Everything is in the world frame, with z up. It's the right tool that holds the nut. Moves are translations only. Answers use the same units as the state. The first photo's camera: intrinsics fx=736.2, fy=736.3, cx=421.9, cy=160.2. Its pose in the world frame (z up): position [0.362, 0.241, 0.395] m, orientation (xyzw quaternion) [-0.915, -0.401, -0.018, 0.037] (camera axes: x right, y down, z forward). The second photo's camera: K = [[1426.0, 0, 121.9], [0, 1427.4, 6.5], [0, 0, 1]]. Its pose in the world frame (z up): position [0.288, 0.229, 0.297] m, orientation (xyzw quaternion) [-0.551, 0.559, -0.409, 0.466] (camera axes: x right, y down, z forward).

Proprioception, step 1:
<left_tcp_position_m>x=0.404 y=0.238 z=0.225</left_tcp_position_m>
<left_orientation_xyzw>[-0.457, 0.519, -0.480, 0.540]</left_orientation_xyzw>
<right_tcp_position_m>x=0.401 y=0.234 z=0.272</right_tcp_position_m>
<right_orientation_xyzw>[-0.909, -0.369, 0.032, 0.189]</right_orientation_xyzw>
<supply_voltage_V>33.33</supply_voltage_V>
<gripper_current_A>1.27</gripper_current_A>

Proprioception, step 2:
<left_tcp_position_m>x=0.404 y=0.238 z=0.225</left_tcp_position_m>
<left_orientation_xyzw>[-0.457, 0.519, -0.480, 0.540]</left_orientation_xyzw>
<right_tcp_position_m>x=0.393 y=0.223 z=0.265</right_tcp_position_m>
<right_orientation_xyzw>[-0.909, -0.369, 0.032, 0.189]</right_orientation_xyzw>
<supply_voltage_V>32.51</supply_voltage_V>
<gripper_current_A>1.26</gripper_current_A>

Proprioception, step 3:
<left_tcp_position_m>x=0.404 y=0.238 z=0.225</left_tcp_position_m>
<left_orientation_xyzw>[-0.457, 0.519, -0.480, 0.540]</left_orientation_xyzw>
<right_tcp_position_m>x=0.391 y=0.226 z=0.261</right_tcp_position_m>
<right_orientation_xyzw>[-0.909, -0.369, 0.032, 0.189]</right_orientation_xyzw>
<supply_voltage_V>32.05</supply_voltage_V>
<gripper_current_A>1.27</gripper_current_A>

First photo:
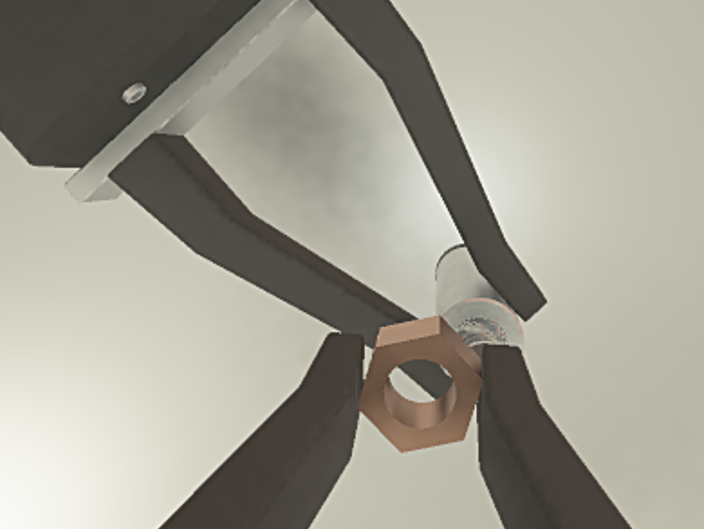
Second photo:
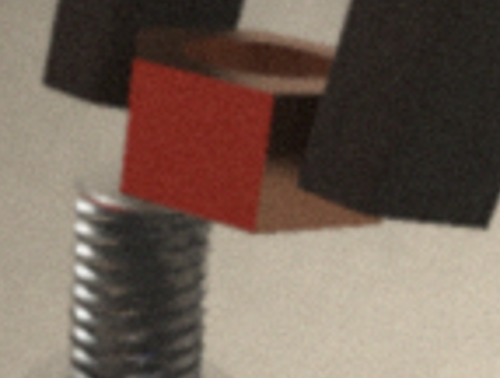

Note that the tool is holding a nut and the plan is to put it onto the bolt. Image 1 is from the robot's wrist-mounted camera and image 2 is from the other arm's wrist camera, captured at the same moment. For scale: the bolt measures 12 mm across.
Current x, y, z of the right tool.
x=0.391 y=0.226 z=0.261
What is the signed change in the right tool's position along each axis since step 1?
x=-0.010 y=-0.008 z=-0.011
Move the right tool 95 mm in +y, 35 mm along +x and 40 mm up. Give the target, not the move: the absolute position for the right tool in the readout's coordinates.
x=0.426 y=0.321 z=0.301
